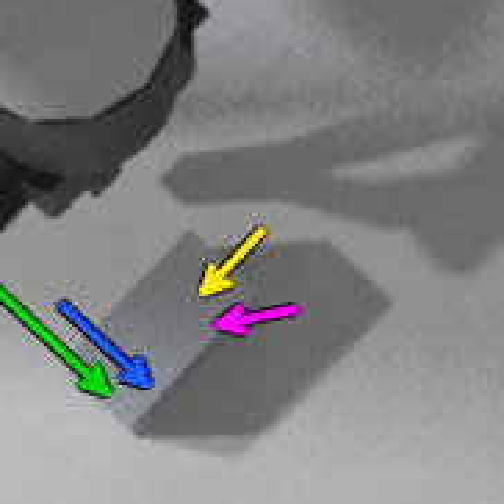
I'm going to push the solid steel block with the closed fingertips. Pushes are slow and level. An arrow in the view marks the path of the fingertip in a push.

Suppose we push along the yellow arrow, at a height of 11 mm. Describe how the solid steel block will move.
It slides along with almost no turn.
